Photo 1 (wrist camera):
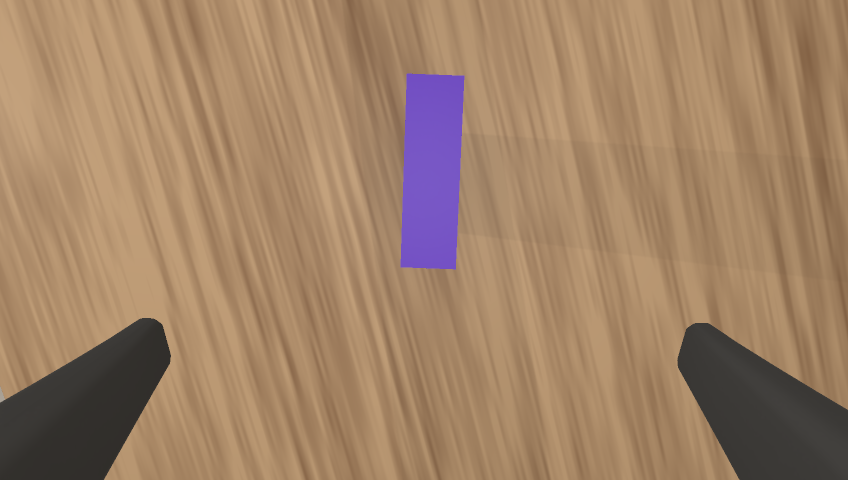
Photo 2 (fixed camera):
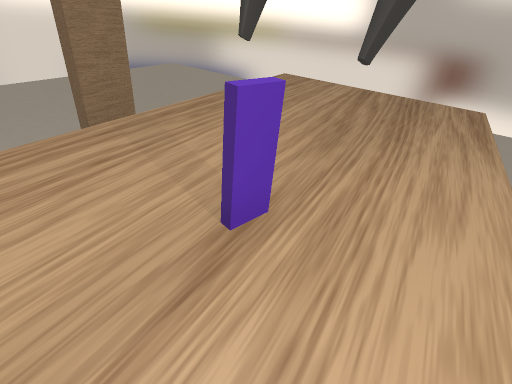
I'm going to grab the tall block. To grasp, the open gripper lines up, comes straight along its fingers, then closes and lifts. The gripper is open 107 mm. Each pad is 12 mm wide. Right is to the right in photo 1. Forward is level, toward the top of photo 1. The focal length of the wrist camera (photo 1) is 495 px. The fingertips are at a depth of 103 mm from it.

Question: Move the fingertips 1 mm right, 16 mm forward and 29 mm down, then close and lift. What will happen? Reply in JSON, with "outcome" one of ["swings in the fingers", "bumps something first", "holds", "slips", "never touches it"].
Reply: {"outcome": "holds"}
